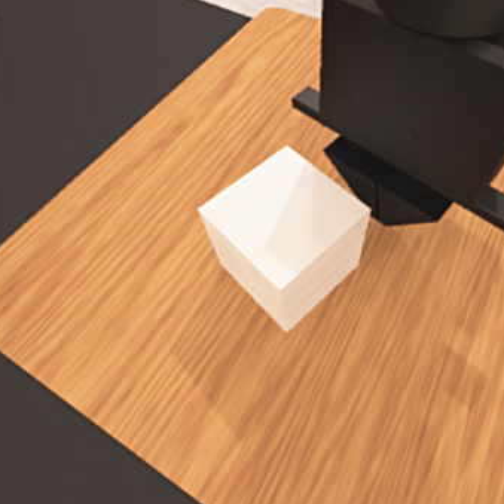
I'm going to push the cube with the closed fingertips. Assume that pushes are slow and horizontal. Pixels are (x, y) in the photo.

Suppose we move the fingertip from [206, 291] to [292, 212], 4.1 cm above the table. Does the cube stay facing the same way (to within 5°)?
Yes
